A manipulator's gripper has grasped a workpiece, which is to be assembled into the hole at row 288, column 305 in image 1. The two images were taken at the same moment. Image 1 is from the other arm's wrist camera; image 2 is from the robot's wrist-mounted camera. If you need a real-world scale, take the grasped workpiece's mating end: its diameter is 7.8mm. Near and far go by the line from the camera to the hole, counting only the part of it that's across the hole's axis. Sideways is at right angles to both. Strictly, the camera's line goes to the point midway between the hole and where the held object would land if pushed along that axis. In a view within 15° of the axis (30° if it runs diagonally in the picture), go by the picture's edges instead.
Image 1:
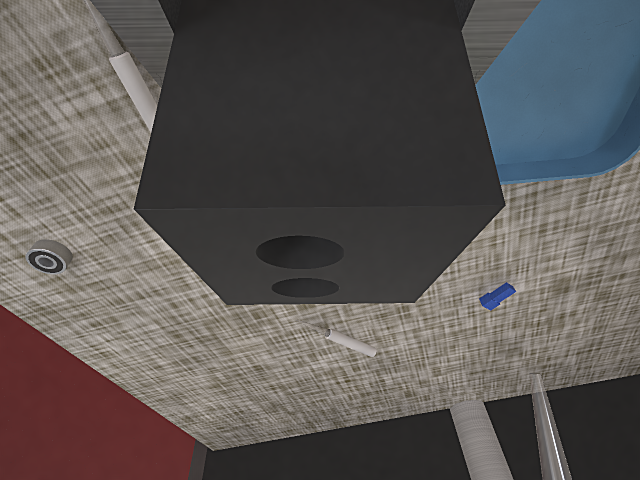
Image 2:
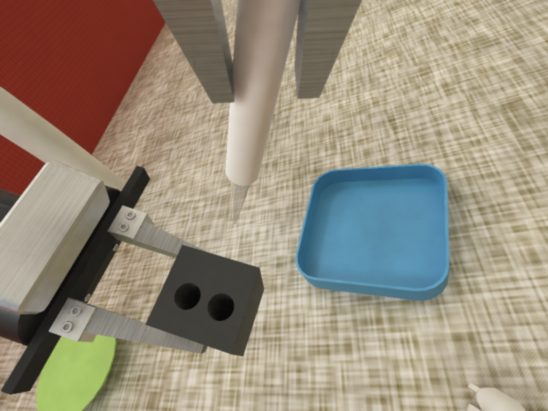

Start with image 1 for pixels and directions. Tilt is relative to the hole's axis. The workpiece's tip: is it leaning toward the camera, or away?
toward
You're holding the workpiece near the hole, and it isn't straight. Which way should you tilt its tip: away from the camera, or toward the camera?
away
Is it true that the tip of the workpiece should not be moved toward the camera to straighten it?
Yes
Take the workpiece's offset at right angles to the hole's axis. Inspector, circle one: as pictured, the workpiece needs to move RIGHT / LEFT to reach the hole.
Left
